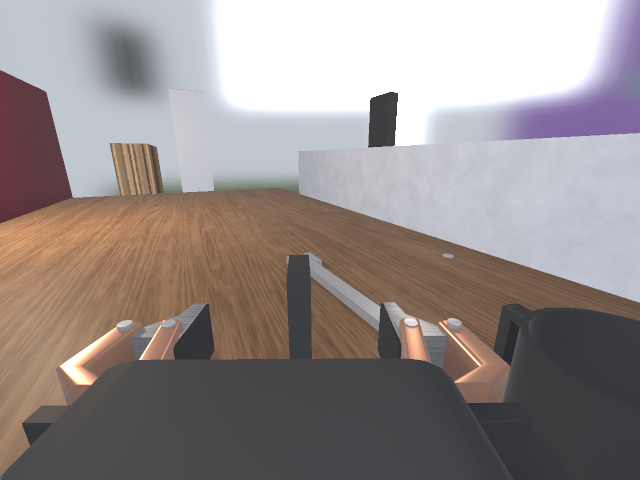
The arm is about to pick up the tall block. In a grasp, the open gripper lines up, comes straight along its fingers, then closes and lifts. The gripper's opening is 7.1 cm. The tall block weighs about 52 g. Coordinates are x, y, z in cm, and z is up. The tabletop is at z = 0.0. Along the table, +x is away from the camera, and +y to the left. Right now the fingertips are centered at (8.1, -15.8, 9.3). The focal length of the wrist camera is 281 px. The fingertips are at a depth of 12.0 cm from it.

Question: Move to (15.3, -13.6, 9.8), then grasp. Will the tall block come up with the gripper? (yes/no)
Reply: yes

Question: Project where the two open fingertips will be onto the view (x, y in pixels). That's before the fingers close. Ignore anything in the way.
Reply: (218, 258) and (324, 257)

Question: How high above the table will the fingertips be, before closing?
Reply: 9.8 cm

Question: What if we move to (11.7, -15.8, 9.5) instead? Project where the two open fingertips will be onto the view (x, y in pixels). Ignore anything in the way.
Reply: (235, 286) and (365, 285)

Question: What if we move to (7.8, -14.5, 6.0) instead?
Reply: (187, 396) and (346, 395)

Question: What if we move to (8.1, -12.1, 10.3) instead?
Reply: (121, 306) and (292, 305)

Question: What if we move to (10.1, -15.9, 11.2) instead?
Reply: (225, 267) and (375, 266)

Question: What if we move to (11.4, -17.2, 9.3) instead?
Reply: (261, 291) and (393, 291)

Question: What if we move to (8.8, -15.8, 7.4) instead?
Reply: (222, 353) and (373, 352)

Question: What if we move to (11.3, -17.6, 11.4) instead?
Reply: (265, 255) and (403, 255)
